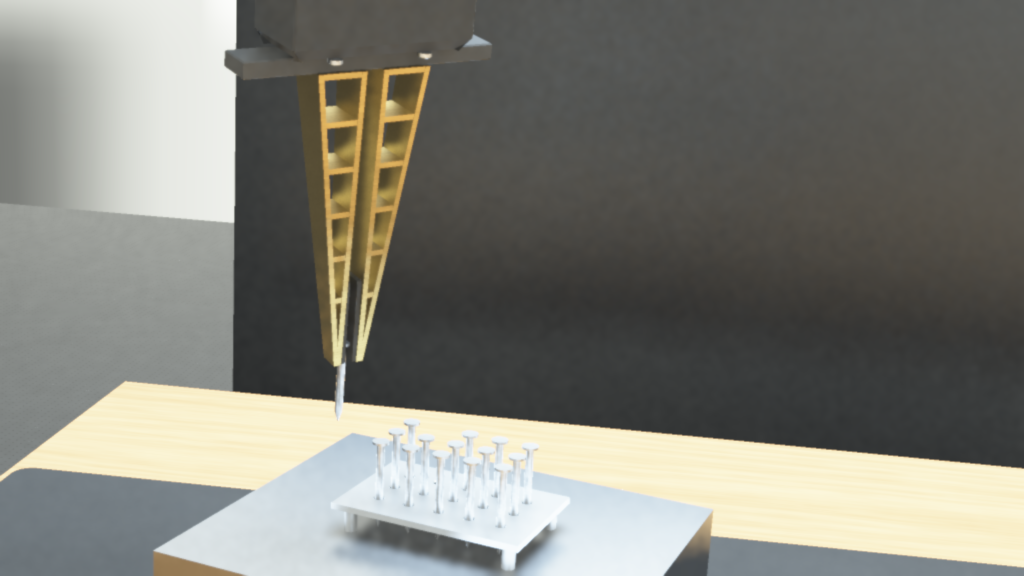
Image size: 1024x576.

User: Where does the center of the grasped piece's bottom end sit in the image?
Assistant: x=337, y=420
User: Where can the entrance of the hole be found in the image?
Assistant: x=438, y=482
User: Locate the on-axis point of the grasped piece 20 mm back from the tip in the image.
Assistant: x=340, y=374
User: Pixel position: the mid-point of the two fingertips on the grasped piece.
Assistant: x=343, y=358
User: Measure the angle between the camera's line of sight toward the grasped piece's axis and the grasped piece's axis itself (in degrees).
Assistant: 59 degrees
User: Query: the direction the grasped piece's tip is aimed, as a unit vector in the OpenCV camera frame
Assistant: [-0.11, 0.90, 0.42]
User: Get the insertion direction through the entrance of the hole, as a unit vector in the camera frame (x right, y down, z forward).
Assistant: [-0.06, 0.97, 0.24]
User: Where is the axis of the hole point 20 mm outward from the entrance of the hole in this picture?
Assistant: x=440, y=434
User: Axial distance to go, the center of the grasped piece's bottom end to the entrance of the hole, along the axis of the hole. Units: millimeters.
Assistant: 26 mm
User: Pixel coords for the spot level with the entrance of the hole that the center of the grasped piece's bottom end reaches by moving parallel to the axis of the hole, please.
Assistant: x=335, y=483
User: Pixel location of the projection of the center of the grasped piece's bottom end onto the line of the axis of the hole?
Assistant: x=441, y=420
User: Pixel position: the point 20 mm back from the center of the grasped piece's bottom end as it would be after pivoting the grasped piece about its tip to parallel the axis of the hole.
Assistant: x=339, y=370
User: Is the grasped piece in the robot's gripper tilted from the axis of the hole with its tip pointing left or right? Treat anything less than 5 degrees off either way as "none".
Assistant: none
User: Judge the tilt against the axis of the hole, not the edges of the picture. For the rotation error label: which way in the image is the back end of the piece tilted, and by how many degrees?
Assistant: Right, 2°
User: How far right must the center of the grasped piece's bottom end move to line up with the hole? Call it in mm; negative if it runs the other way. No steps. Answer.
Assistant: 40
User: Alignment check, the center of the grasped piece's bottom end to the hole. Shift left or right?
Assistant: Right
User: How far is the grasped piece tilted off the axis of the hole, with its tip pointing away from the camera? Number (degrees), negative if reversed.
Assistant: 11
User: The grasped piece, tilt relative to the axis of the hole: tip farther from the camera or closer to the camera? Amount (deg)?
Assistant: Farther, 11 degrees
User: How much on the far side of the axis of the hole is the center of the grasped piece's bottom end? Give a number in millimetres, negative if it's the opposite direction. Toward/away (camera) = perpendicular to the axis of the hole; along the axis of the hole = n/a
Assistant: -4
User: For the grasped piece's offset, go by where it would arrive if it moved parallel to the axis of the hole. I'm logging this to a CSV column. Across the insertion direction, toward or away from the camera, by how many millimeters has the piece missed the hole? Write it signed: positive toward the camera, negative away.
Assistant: 4
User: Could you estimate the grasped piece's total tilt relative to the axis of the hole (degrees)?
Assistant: 11 degrees
